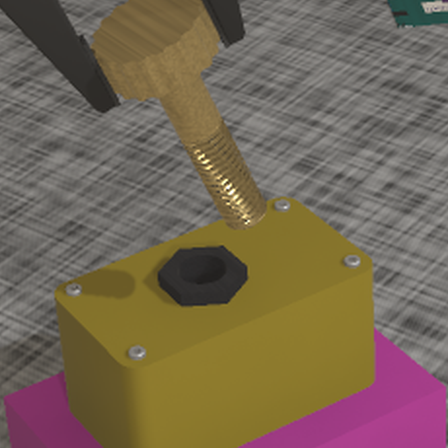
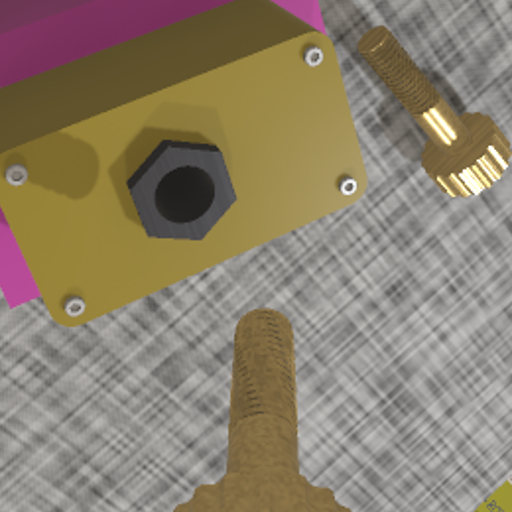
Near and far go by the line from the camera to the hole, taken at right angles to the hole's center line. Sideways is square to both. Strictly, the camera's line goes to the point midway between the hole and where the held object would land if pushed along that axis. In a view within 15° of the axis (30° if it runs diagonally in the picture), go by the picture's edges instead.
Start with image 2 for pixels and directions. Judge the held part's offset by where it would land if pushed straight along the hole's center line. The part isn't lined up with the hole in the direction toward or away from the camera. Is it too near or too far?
Too far
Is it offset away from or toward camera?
Away
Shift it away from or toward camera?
Toward
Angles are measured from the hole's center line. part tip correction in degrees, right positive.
-18
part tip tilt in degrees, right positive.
18
